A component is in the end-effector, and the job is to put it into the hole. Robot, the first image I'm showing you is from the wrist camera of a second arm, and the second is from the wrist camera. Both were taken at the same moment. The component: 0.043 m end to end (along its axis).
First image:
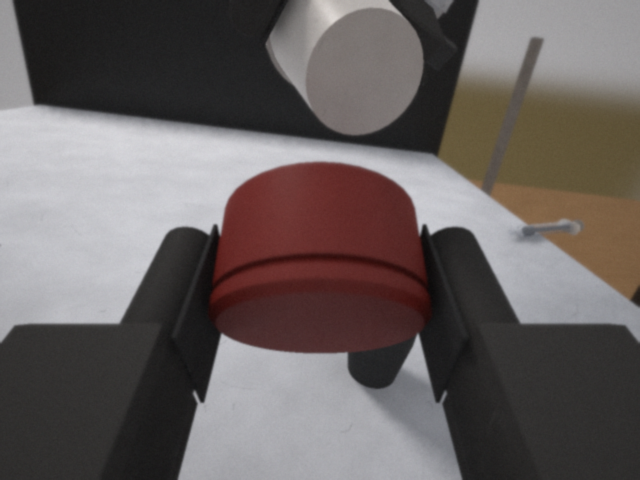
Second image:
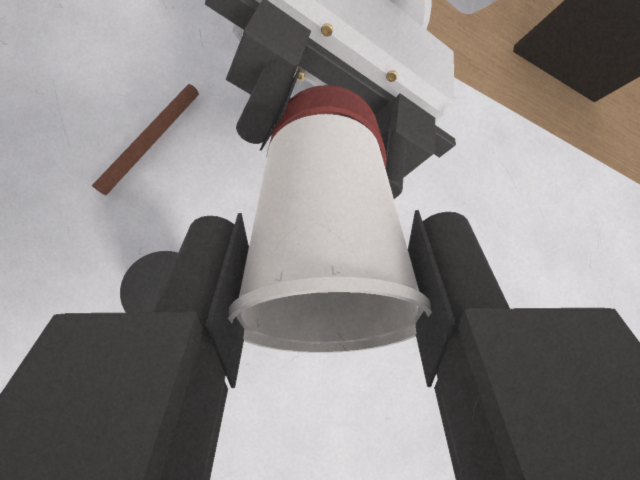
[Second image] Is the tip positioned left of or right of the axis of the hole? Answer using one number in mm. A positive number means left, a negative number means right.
0.7
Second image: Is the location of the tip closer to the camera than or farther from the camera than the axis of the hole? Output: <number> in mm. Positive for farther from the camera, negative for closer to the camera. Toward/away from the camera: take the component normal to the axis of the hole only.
-18.3
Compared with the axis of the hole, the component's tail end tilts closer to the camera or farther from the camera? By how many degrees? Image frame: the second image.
Farther, 19.9°
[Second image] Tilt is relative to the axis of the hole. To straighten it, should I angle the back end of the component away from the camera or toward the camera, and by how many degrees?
Toward the camera, 19.9 degrees
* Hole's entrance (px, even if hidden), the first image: (320, 224)
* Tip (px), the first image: (365, 78)
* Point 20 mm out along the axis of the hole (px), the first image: (320, 157)
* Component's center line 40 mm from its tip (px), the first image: (327, 32)
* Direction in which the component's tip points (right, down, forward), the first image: [0.20, 0.67, -0.71]
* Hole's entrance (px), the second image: (326, 167)
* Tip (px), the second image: (323, 159)
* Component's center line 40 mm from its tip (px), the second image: (329, 311)
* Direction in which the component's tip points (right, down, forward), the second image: [-0.02, -0.86, 0.51]
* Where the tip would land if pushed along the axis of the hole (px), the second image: (323, 115)
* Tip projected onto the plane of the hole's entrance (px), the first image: (375, 181)
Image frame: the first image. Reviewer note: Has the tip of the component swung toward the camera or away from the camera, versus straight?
The tip has swung 15.2° toward the camera.
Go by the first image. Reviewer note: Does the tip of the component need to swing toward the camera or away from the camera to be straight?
The tip needs to swing 15.2° away from the camera.
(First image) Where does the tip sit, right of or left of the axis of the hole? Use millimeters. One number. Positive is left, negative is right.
-11.7
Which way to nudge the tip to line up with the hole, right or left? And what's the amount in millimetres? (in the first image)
Left, 11.7 mm
